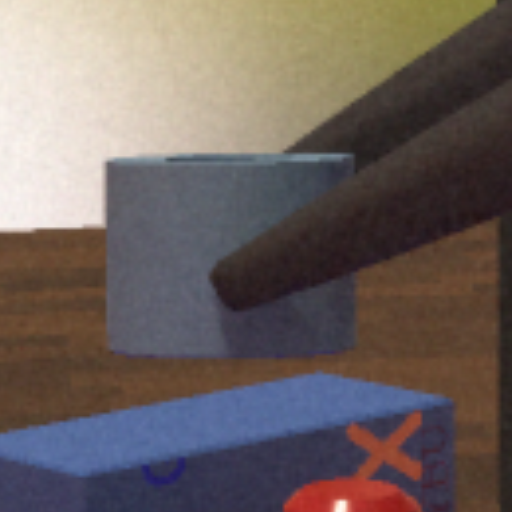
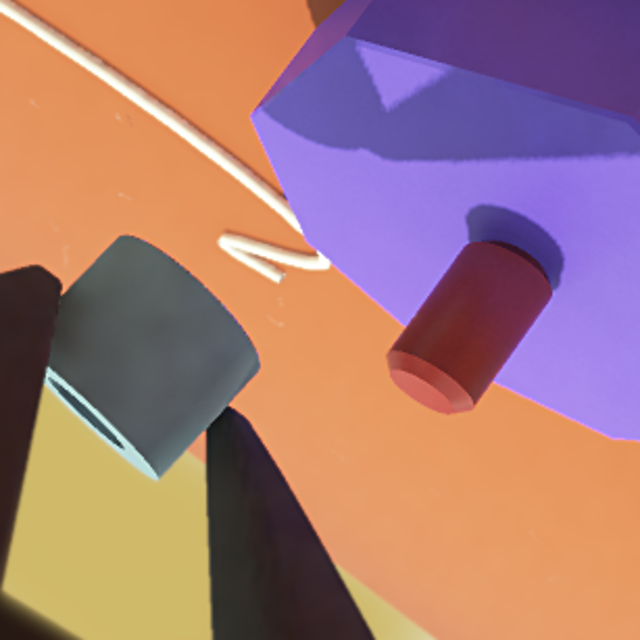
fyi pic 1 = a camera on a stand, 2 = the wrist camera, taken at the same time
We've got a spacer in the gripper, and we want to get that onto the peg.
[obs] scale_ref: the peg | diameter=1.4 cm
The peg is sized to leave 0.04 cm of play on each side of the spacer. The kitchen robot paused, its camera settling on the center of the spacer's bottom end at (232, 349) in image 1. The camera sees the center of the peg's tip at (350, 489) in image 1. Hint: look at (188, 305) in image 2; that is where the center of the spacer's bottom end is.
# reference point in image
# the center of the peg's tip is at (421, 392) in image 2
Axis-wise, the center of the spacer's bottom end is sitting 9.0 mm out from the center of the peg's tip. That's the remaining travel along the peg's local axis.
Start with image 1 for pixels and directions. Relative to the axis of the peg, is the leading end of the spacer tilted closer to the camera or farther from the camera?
Closer

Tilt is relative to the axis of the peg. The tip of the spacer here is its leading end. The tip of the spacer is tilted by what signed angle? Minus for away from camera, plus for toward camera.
+6°

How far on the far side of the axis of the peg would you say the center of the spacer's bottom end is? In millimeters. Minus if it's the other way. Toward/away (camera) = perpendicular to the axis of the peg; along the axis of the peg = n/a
+31.0

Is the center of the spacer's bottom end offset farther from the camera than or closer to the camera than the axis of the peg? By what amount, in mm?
Farther, 31.0 mm

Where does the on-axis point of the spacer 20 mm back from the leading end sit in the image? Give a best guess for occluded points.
(228, 168)

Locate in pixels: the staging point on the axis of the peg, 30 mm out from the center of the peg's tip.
(347, 206)

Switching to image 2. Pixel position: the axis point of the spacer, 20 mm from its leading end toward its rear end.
(91, 407)

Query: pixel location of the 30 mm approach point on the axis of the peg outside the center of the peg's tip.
(295, 567)

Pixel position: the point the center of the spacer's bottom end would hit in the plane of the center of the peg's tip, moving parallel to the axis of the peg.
(225, 255)

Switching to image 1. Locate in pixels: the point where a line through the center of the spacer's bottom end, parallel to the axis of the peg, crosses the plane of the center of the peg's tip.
(233, 428)

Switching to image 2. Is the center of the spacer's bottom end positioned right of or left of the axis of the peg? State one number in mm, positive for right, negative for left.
-33.4

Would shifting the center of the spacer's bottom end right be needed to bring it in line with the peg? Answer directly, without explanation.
Yes
